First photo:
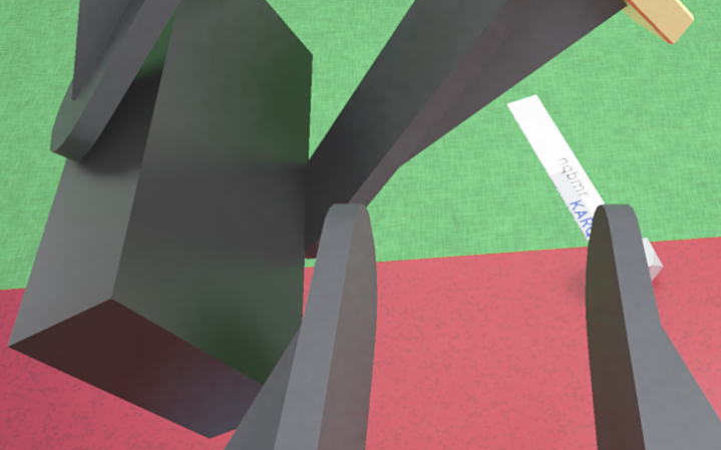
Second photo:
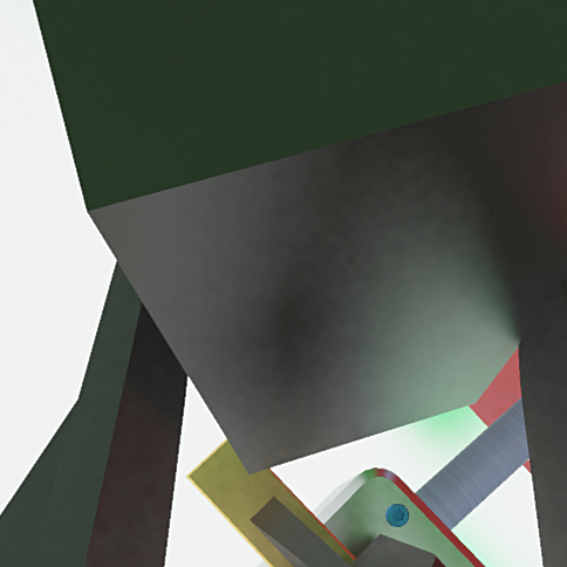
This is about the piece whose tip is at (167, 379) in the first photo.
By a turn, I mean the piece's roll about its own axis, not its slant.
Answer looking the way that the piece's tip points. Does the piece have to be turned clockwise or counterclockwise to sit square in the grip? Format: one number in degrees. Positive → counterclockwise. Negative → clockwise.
-17.9
